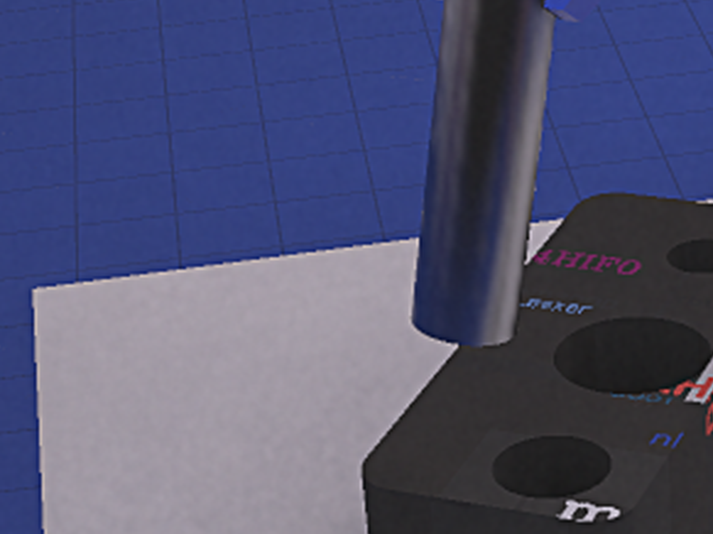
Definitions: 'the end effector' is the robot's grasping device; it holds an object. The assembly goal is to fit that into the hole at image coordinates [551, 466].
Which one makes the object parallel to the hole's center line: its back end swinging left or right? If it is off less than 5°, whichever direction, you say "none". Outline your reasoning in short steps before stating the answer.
Tip at (464, 323)
50 mm back along its center line: (487, 122)
If it were straight, that would be at (448, 129)
The difference has a component of 39.1 px right
At about 4.42 px/mm, that's 39.1 / 4.42 = 8.8 mm
Its back end leans asin(8.8 / 50) = 10° that way, so its tip points left
=> Left
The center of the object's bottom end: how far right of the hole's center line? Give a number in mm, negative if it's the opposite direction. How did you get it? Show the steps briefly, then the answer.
Tip at (464, 323), hole at (551, 466)
Gap along the axis ≈ 33.9 mm
Pushed straight in, it lands at (474, 447)
Its miss has a component of 75.4 px left
Scale that way ≈ 4.17 px/mm
Offset = 75.4 / 4.17 = 18.1 mm
=> -18.1
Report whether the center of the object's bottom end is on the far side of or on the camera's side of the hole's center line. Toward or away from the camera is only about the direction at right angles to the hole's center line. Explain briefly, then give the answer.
Tip at (464, 323), hole at (551, 466)
Gap along the axis ≈ 33.9 mm
Pushed straight in, it lands at (474, 447)
Its miss has a component of 25.1 px away from the camera
Scale that way ≈ 2.16 px/mm
Offset = 25.1 / 2.16 = 11.6 mm
=> Far side
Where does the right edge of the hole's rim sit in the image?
(611, 461)
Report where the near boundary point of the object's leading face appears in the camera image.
(466, 345)
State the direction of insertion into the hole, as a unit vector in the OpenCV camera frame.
[0.06, 0.85, 0.52]
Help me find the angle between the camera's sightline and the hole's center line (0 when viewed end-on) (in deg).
59
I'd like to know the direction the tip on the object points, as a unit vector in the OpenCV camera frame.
[-0.12, 0.89, 0.44]
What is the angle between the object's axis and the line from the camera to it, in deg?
67
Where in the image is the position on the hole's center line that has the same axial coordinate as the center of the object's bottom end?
(543, 341)
